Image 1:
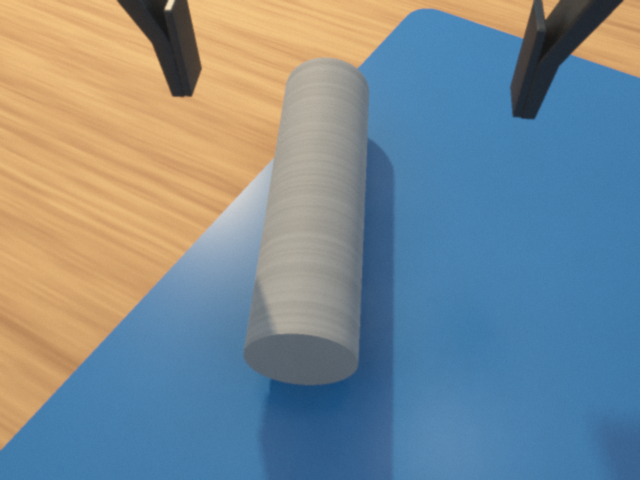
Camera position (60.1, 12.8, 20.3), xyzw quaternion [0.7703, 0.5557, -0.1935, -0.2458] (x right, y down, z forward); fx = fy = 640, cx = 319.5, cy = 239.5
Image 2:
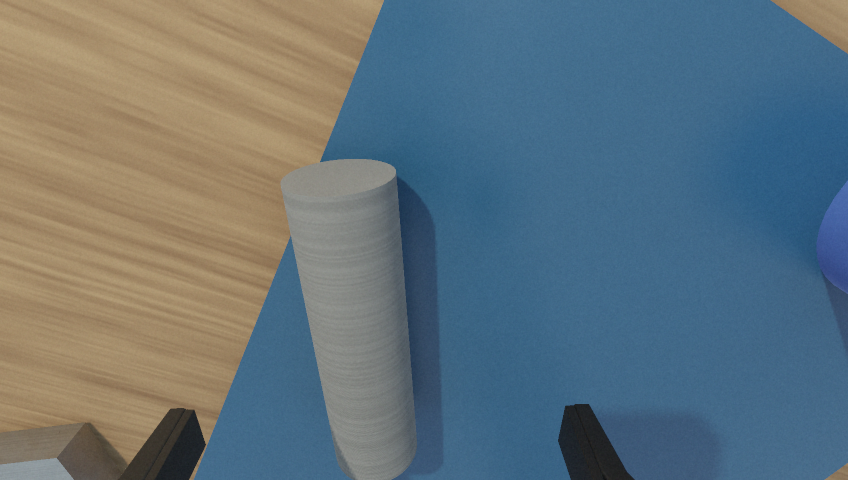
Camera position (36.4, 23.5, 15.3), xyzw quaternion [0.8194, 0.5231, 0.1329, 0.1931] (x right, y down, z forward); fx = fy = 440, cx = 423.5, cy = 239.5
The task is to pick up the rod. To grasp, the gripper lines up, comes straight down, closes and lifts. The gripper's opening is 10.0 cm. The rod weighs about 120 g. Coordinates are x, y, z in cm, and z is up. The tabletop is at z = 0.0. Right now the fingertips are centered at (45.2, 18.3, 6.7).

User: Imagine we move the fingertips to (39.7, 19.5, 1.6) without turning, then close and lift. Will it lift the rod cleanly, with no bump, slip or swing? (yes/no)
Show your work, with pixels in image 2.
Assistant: Open fingertips: (191, 177) and (500, 176)
Their height above the table: 1.6 cm
Way in: clear.
The fingers overlap it by 2.1 cm from their tips.
Width at the pads: 3.6 cm
Once gripped, the pads press on it head-on.
Weight: about 120 g
Center of mass: (361, 333), 6.2 cm horizontally from the middle of where it's gripped
The pads can hold that.
Answer: yes

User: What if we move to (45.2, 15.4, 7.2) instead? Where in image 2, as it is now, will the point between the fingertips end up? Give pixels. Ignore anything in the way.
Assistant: (286, 470)

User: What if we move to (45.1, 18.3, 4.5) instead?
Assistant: (385, 367)

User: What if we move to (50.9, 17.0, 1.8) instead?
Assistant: (423, 424)

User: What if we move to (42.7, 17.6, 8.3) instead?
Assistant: (295, 425)
